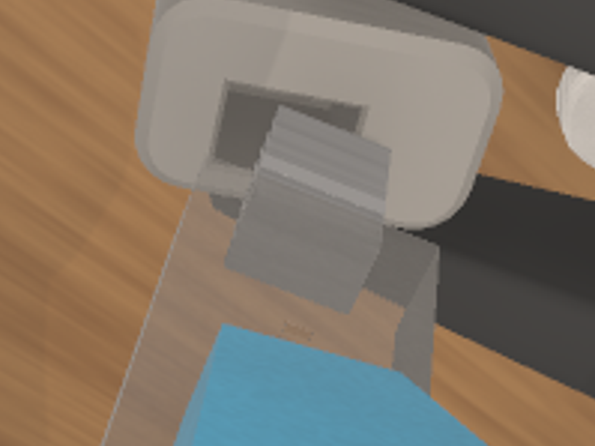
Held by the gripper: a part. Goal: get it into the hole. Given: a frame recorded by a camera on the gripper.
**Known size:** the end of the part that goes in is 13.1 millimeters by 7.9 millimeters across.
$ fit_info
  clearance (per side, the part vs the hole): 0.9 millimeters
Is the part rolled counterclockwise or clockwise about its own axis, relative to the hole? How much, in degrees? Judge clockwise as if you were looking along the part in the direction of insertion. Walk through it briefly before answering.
Across its leading end, its midline runs from (269, 135) to (374, 176)
Matched to the hole, that would run from (267, 142) to (376, 169)
So it's rolled about 8° clockwise
Final answer: clockwise, 8 degrees

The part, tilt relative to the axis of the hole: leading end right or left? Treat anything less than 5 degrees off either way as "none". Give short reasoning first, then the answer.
Leading end at (322, 156)
30 mm back along its center line: (294, 287)
If it were straight, that would be at (337, 304)
The difference has a component of 41.7 px left
At about 10.96 px/mm, that's 41.7 / 10.96 = 3.8 mm
Its back end leans asin(3.8 / 30) = 7° that way, so its leading end points right
Final answer: right

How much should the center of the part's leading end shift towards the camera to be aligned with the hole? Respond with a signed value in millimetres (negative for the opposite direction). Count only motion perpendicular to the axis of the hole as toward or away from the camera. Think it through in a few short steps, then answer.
Leading end at (322, 156), hole at (285, 139)
Gap along the axis ≈ 2.6 mm
Pushed straight in, it lands at (320, 145)
Its miss has a component of 10.2 px away from the camera
Scale that way ≈ 8.17 px/mm
Offset = 10.2 / 8.17 = 1.2 mm
Final answer: 1.2

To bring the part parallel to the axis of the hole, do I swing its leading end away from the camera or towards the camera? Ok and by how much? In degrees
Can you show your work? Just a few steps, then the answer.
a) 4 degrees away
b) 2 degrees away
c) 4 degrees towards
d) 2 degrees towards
Leading end at (322, 156)
30 mm back along its center line: (294, 287)
If it were straight, that would be at (337, 304)
The difference has a component of 19.6 px towards the camera
At about 9.19 px/mm, that's 19.6 / 9.19 = 2.1 mm
Its back end leans asin(2.1 / 30) = 4° that way, so its leading end points away from the camera
Final answer: c

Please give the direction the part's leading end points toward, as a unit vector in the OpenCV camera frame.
[0.17, -0.56, 0.81]
